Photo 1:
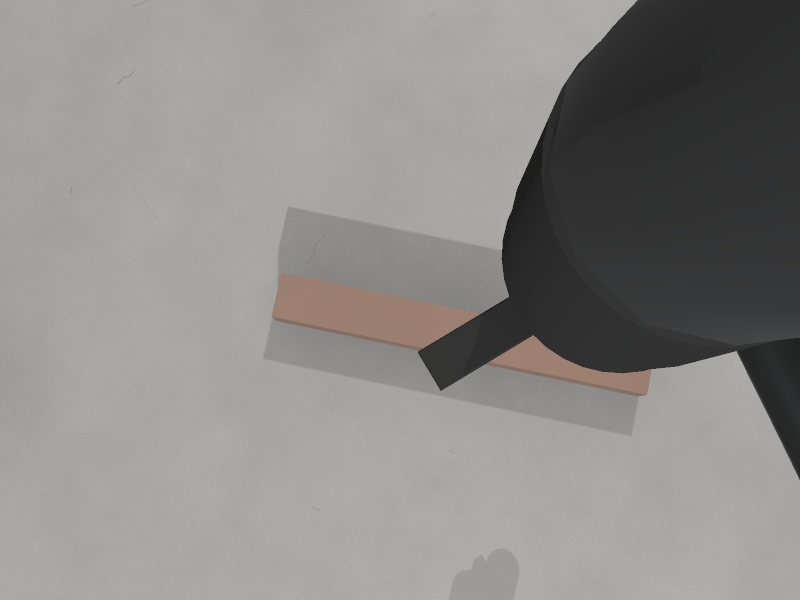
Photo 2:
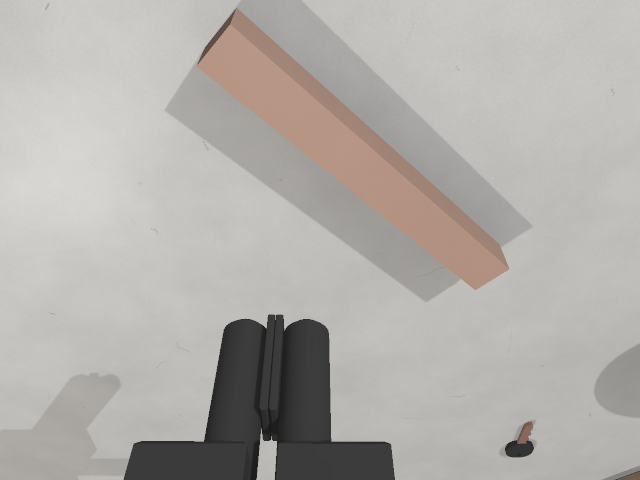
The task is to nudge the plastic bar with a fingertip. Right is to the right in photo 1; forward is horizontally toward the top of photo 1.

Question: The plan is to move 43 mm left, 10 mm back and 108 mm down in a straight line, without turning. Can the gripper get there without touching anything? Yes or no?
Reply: No
